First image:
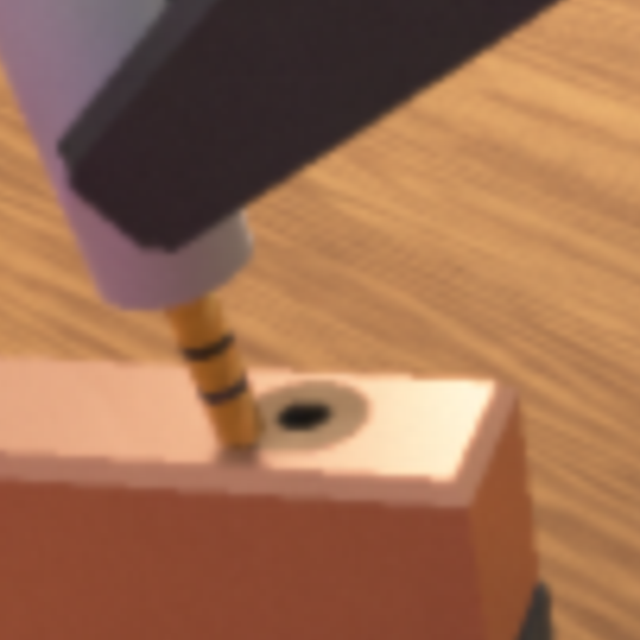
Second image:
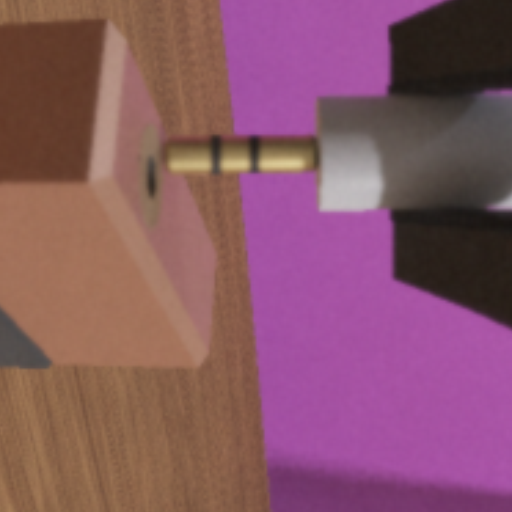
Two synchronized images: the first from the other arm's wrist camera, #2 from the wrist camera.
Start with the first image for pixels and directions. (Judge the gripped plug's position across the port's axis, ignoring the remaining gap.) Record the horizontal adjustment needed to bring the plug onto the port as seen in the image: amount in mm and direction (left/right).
4 mm right
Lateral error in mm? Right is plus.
-4 mm
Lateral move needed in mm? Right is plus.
4 mm
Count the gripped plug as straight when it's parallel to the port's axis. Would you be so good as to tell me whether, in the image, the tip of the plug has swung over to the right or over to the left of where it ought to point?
It has swung 8° over to the right.
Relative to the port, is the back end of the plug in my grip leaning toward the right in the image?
No
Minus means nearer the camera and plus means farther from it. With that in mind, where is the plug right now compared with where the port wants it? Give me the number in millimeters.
-2 mm
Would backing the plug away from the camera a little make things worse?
No
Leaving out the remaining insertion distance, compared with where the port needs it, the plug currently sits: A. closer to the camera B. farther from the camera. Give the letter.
A
